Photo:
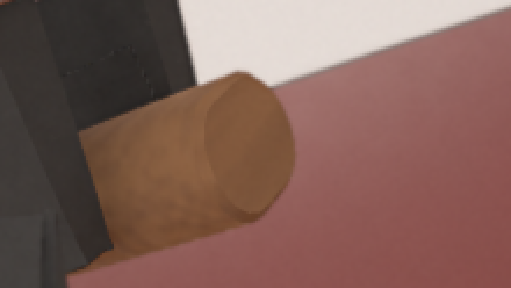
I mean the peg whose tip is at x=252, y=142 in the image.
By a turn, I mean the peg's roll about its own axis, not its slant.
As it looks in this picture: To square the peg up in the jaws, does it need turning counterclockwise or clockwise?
Clockwise
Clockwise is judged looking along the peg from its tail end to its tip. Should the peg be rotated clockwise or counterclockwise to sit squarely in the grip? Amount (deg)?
5° counterclockwise
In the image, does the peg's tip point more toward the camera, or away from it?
Toward
